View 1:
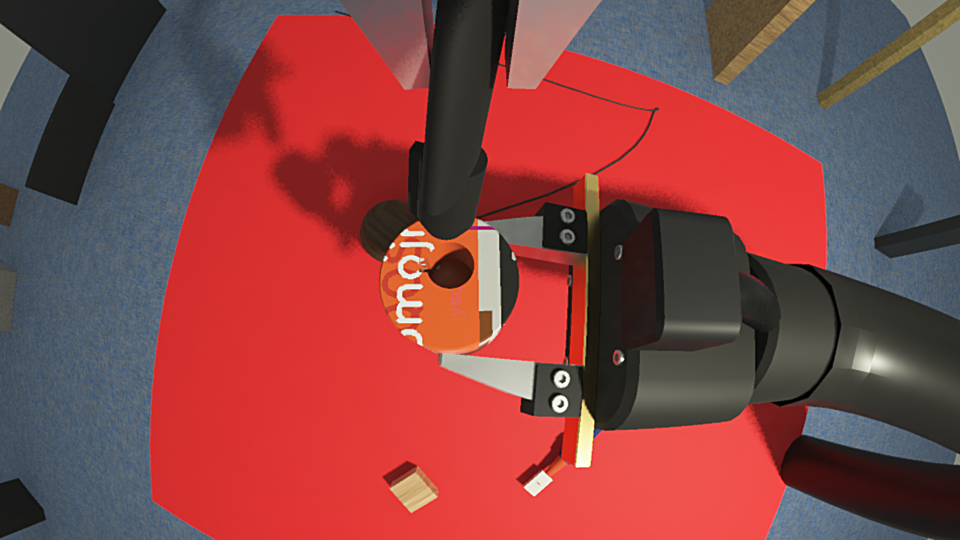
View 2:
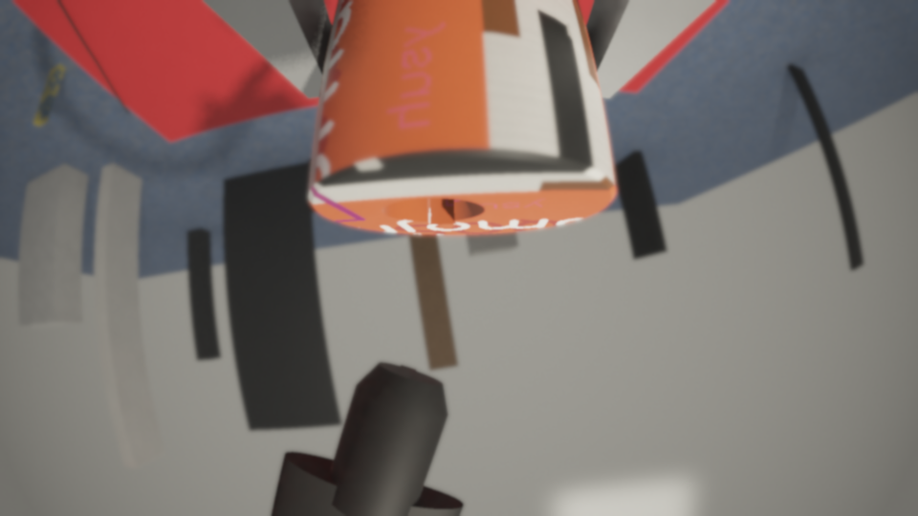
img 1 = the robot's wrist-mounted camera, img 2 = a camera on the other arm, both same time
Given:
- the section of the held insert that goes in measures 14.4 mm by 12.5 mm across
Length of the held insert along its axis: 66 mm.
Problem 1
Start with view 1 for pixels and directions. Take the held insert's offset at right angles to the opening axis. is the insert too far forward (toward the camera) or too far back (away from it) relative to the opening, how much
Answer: too far back, 3.3 mm
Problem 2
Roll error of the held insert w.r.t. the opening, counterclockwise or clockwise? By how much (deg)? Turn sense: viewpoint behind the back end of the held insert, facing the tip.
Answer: clockwise, 16°
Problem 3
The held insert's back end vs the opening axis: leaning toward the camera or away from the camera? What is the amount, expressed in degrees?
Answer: away, 17°
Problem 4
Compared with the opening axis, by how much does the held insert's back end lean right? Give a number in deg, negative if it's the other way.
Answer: 11
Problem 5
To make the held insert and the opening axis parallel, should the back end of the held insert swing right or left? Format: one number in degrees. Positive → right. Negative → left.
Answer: -11
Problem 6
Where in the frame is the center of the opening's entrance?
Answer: (450, 265)
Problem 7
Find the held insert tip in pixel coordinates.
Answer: (445, 224)
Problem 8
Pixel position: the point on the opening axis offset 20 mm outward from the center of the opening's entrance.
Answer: (445, 239)
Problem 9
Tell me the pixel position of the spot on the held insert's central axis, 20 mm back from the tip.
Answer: (454, 154)
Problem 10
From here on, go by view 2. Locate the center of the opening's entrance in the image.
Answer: (433, 211)
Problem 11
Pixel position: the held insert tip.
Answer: (410, 373)
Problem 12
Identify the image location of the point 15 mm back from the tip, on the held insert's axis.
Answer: (378, 474)
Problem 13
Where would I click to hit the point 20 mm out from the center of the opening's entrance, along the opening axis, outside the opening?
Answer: (436, 369)
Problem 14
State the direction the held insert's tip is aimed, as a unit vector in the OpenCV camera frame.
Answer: [0.31, -0.93, 0.20]
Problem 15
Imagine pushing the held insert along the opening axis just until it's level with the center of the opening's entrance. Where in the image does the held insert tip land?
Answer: (408, 213)
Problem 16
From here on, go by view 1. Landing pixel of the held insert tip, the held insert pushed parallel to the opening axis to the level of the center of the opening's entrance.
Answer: (449, 253)
